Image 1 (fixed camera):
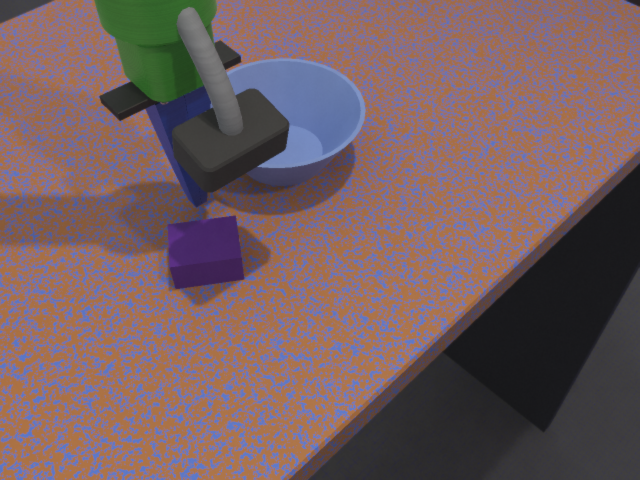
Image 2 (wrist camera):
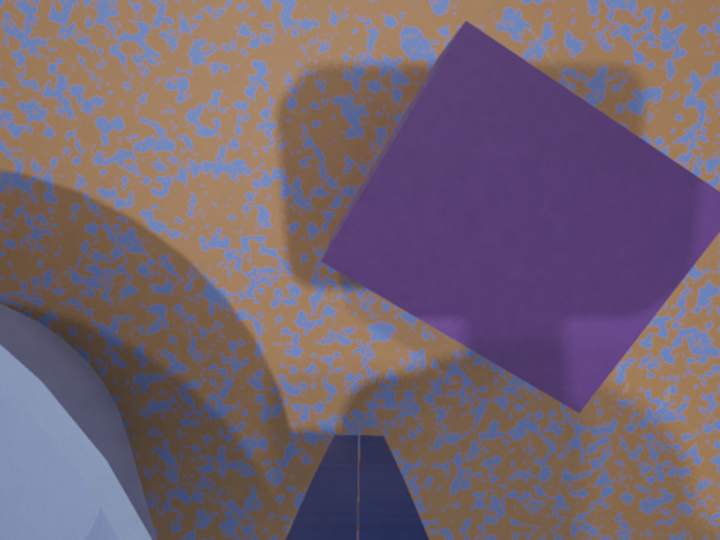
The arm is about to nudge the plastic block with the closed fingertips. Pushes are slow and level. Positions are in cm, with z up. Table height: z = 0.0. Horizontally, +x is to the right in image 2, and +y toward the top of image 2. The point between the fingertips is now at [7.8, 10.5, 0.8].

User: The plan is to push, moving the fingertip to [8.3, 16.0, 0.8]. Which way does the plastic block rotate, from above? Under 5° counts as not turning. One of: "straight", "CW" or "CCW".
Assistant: CW
